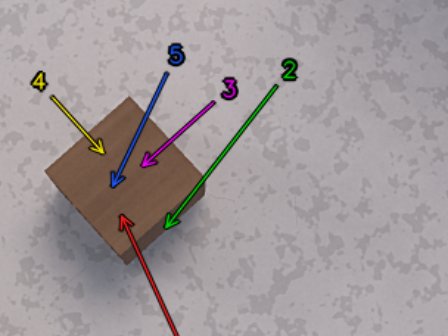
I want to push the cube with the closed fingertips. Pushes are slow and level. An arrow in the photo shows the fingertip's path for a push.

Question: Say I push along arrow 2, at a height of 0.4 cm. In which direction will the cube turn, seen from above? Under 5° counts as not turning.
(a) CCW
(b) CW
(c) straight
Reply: b
